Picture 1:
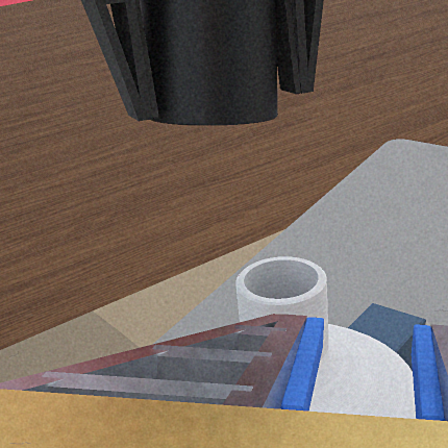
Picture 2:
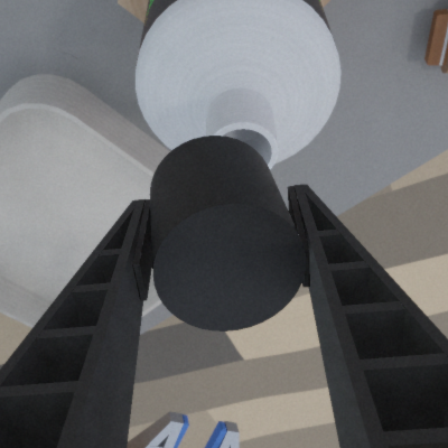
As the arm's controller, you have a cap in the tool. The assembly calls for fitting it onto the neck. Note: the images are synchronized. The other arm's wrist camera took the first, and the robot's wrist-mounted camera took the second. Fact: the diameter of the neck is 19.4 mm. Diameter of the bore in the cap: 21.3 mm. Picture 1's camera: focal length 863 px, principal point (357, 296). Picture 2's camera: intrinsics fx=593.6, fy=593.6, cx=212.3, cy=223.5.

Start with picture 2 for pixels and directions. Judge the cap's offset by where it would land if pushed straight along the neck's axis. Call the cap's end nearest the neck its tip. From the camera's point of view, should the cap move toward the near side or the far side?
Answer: Toward the far side.

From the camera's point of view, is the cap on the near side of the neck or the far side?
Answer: The near side.

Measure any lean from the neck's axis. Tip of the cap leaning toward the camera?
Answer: No

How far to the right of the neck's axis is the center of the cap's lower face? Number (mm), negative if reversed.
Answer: -7.5
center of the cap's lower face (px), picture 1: (213, 116)
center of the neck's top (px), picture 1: (281, 278)
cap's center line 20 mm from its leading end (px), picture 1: (208, 12)
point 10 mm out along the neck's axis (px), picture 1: (278, 237)
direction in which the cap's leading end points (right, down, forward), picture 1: [-0.01, 0.94, 0.33]
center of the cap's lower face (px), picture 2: (211, 192)
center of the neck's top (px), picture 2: (242, 153)
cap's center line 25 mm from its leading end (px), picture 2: (227, 258)
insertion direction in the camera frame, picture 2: [0.00, -0.68, 0.74]
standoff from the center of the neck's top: 32.6 mm
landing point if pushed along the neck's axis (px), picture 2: (211, 110)
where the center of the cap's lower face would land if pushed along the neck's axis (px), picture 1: (227, 256)

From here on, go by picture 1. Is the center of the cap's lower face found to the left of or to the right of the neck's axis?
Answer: left

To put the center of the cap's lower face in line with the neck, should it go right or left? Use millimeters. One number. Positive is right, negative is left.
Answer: 11.1
